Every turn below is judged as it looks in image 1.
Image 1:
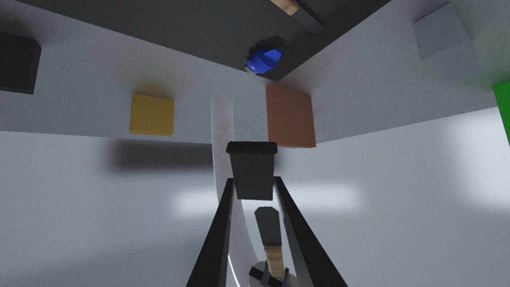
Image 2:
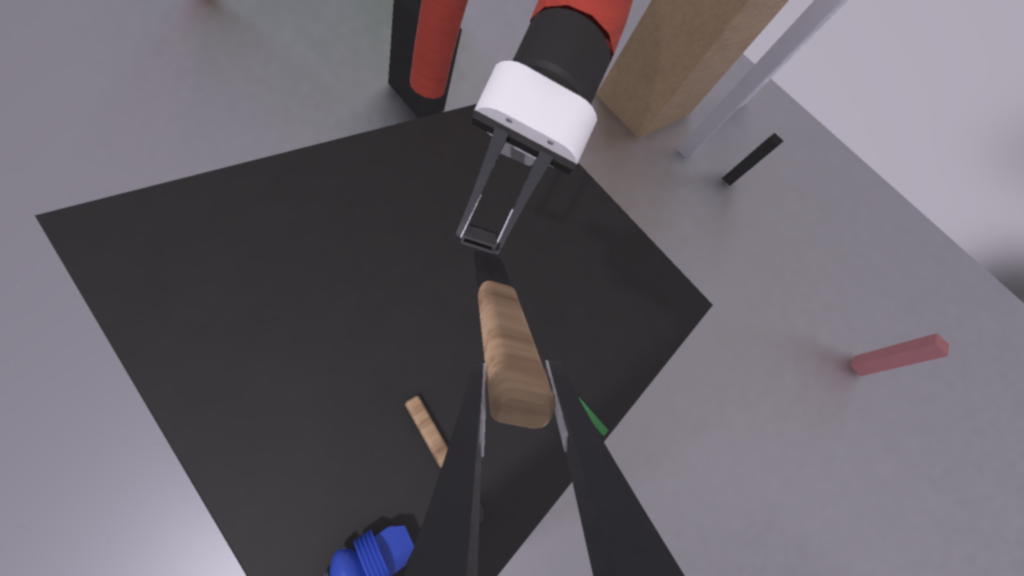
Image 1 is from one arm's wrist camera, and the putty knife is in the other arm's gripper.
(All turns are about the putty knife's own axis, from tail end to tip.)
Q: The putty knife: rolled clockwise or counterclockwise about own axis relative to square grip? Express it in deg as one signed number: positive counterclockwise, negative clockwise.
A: +21

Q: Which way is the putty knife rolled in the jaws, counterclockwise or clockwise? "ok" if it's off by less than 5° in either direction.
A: counterclockwise
